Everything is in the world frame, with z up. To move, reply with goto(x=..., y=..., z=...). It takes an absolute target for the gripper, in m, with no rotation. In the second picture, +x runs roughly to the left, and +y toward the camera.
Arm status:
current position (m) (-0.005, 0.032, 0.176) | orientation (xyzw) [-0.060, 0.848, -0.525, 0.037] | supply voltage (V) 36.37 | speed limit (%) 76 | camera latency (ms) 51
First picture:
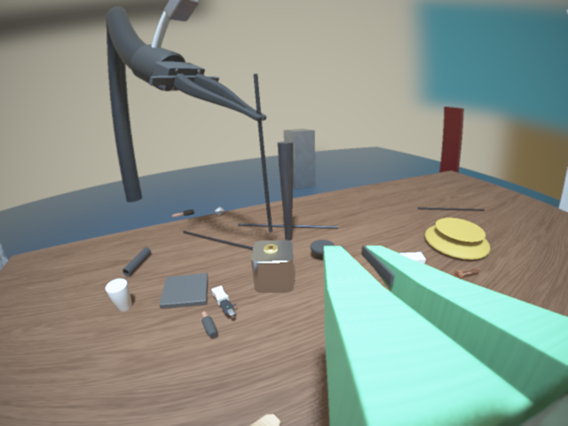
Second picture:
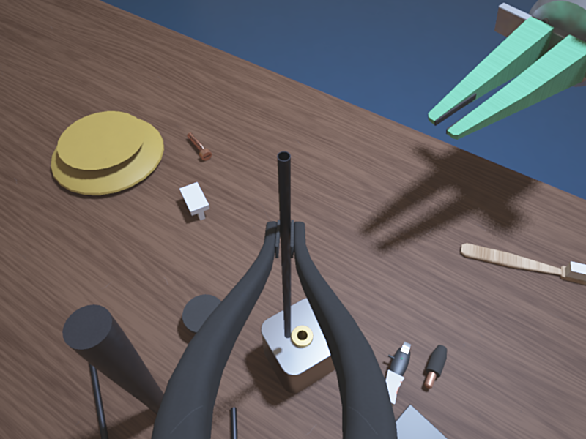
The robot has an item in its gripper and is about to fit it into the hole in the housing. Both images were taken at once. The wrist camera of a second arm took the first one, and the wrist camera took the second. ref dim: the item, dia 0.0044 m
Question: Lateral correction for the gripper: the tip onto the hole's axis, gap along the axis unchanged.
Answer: goto(x=-0.014, y=0.025, z=0.176)

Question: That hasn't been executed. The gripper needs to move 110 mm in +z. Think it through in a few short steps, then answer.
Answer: Now at (-0.005, 0.032, 0.176)
Move by (0.000, 0.000, 0.110)
x: -0.005 + 0.000 = -0.005
y: 0.032 + 0.000 = 0.032
z: 0.176 + 0.110 = 0.286
Answer: goto(x=-0.005, y=0.032, z=0.286)
